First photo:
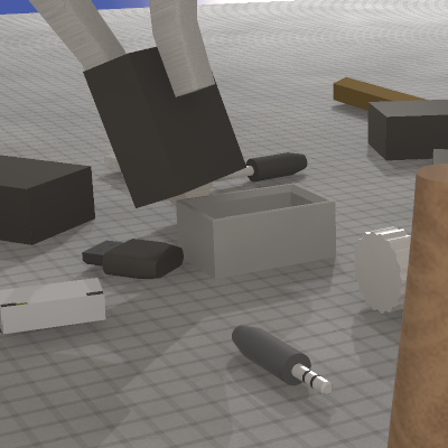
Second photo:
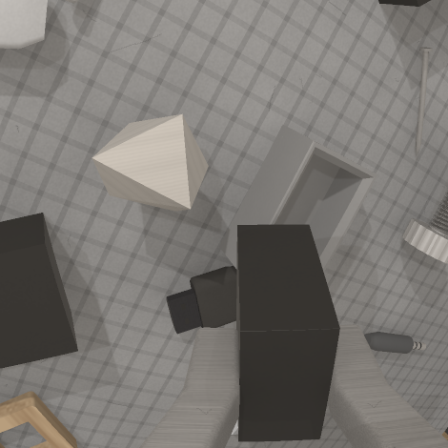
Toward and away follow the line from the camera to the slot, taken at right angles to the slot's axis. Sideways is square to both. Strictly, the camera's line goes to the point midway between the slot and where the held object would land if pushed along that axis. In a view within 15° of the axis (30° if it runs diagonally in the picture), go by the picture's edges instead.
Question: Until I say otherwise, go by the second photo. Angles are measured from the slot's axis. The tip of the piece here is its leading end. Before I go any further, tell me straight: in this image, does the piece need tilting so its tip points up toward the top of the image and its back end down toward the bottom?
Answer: No

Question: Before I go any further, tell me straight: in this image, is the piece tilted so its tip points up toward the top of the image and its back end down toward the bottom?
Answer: Yes

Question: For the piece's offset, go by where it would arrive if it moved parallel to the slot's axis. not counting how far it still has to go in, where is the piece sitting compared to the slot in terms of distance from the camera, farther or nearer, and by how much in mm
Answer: nearer, 1.2 mm

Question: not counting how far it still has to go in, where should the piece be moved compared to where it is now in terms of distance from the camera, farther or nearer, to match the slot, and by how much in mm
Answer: farther, 1.2 mm

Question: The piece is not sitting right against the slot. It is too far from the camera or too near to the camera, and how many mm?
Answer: Too near to the camera, by 1.2 mm.

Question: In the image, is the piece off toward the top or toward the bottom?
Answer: Bottom

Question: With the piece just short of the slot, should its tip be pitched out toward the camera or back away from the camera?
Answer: Out toward the camera

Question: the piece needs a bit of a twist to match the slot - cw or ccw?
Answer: cw

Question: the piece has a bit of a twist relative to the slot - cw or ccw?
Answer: ccw

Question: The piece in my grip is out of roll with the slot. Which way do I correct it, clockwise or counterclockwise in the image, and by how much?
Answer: Clockwise, by 29°.
